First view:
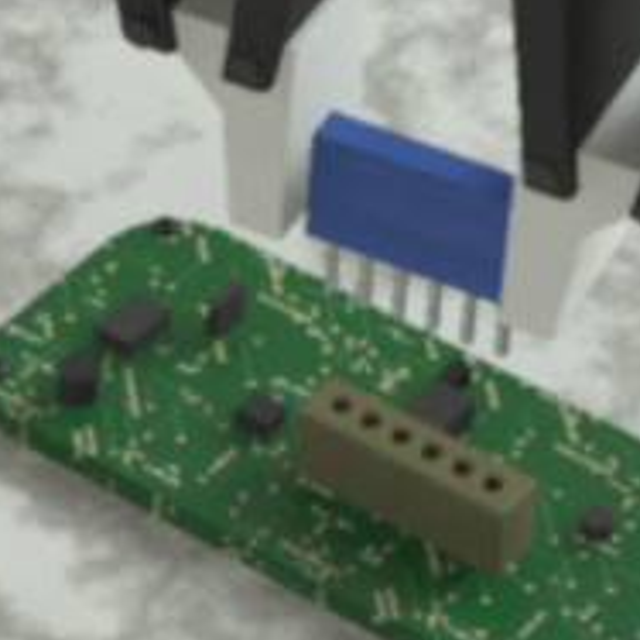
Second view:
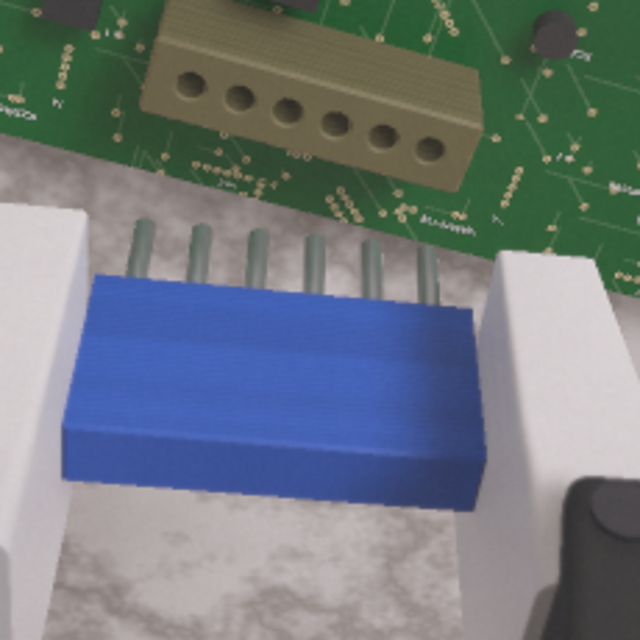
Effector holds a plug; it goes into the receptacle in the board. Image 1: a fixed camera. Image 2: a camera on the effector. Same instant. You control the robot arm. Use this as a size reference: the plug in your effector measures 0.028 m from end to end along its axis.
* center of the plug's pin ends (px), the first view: (415, 321)
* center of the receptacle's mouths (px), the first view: (415, 443)
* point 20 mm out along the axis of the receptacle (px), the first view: (422, 331)
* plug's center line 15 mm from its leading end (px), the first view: (422, 236)
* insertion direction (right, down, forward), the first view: [-0.03, 0.82, 0.57]
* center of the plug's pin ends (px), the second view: (286, 239)
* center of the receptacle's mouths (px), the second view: (311, 119)
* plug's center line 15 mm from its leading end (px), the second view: (280, 352)
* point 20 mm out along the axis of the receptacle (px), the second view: (301, 236)
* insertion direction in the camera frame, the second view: [0.01, -0.59, 0.81]
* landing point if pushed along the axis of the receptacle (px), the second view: (299, 115)
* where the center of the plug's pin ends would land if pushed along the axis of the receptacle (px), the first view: (408, 439)
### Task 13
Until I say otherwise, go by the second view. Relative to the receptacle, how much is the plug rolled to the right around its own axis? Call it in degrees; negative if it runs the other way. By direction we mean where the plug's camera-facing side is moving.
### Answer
-10
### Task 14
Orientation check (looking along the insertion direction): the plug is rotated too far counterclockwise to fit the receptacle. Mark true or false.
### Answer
True
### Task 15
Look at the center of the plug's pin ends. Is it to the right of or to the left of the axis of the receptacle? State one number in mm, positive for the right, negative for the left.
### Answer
-1.2
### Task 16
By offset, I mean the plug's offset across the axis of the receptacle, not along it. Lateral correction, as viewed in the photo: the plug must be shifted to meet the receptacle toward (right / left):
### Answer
Right
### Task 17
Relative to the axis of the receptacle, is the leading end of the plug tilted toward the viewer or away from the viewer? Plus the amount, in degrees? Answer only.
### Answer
1° toward
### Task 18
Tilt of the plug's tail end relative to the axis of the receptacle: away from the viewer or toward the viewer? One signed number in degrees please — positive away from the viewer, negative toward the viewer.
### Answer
1
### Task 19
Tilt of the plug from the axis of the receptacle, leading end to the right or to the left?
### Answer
left
